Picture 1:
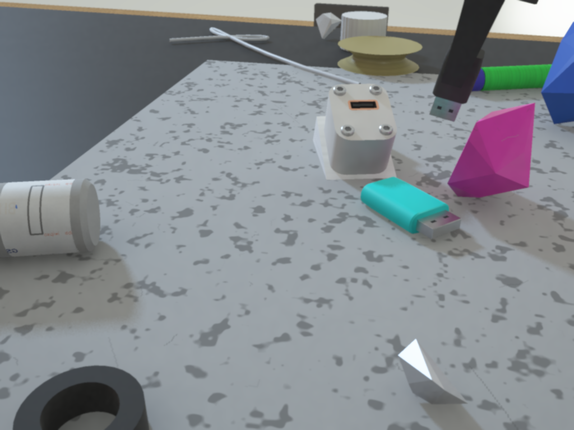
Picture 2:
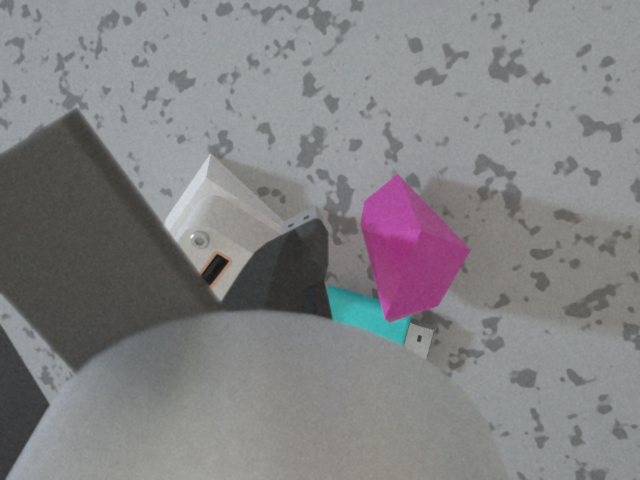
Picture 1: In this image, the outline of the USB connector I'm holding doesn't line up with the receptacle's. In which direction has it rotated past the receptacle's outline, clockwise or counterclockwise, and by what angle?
Clockwise, 24.9°.
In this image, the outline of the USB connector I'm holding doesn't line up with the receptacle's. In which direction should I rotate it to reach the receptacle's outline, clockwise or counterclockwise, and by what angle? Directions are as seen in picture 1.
Counterclockwise, 24.9°.
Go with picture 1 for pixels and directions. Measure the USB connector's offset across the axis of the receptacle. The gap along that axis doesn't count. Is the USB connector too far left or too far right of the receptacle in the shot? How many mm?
Right, 37 mm
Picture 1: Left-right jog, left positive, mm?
37 mm
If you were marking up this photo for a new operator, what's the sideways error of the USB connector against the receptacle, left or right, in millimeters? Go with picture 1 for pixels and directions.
Right, 37 mm
